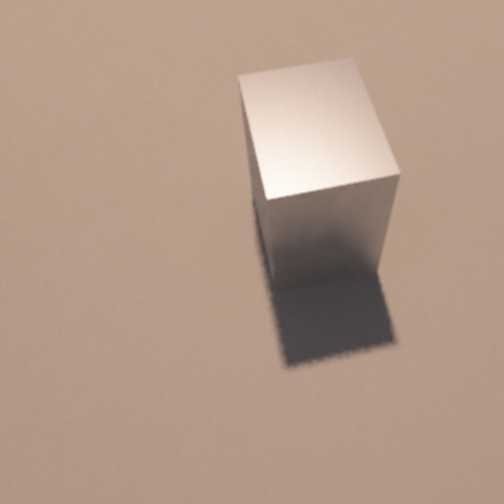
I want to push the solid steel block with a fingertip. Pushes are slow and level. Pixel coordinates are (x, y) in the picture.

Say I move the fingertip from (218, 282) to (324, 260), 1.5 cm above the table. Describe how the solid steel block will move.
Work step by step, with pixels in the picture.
In the picture, it goes mostly right.
The center of mass is at (312, 180). Projected to the push's height, it's at (311, 202).
The push's line passes below the center of mass.
Pushing right, below the center of mass, turns it counterclockwise.
Answer: It slides, and turns counterclockwise by about 45° (seen from above).
